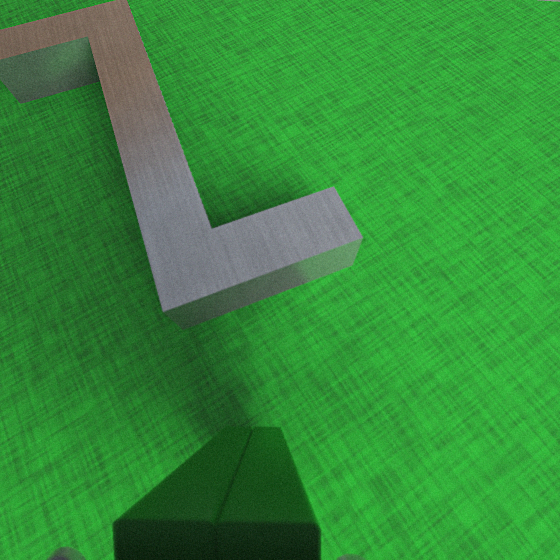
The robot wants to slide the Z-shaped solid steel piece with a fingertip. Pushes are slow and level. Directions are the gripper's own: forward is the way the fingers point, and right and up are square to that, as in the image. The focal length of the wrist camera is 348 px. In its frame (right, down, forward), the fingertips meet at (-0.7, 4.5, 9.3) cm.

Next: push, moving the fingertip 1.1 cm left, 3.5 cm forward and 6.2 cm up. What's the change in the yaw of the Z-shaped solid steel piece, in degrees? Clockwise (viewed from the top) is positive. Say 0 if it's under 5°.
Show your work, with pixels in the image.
The push goes from (253, 450) to (231, 221).
In the image, it goes mostly up.
The center of mass is at (149, 138). Projected to the push's height, it's at (153, 145).
The push's line passes right of the center of mass.
Pushing up, right of the center of mass, turns it counterclockwise.
Answer: -7
